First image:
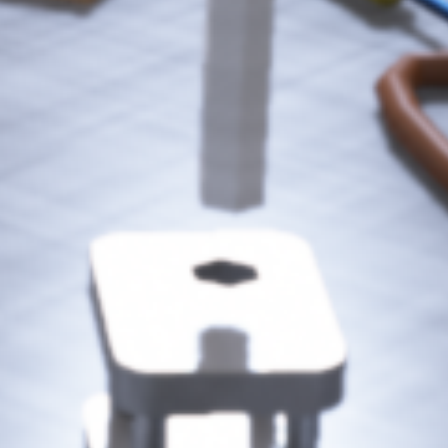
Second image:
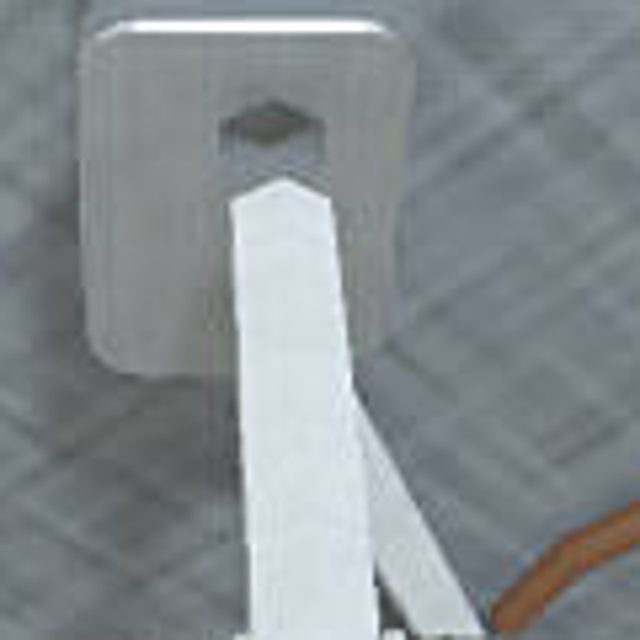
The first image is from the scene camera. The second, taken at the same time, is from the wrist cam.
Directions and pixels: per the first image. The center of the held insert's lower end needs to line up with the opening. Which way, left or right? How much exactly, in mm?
0.2 mm left
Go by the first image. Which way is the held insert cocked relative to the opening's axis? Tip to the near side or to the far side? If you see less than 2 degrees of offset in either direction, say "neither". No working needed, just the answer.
neither
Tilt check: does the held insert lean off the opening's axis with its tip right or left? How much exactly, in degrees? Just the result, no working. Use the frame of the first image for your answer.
0.0 degrees
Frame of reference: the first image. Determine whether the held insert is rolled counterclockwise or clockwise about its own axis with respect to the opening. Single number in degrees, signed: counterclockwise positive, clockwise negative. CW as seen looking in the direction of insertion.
0.0
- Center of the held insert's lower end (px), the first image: (230, 200)
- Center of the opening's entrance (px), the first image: (225, 272)
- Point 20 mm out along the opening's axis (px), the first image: (231, 138)
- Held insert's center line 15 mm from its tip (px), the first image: (235, 97)
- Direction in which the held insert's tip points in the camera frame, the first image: [-0.03, 0.86, 0.51]
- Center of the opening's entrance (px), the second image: (271, 146)
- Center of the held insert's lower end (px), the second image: (280, 221)
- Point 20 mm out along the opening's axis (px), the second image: (283, 291)
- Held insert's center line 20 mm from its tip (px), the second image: (293, 383)
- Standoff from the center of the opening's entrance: 10.9 mm
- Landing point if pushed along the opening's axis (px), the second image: (273, 146)
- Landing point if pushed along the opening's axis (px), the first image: (227, 272)
